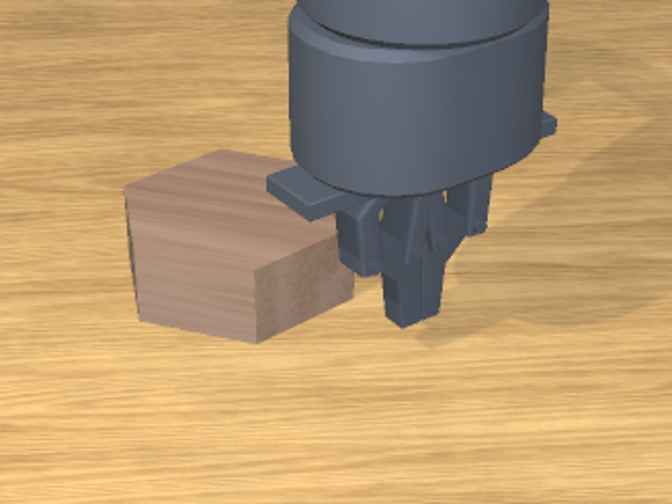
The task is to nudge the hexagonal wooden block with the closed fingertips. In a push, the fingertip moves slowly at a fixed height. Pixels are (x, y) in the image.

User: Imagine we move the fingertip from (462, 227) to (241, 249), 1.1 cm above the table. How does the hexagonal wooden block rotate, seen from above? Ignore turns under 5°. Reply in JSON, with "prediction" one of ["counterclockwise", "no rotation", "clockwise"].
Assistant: {"prediction": "no rotation"}
